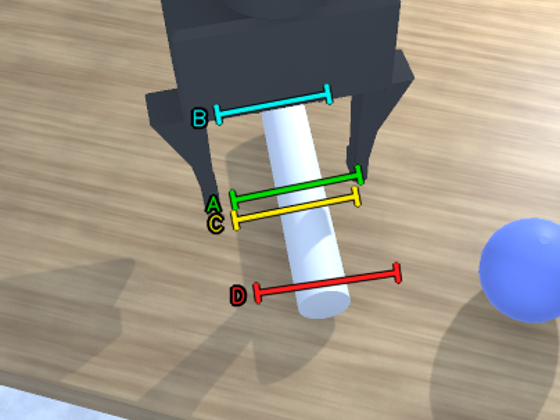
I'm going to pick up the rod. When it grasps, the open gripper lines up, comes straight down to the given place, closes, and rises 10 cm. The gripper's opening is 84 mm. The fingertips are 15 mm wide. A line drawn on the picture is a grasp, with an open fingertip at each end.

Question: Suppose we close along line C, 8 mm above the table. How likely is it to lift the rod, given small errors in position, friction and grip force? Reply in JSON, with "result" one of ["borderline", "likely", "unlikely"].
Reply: {"result": "likely"}
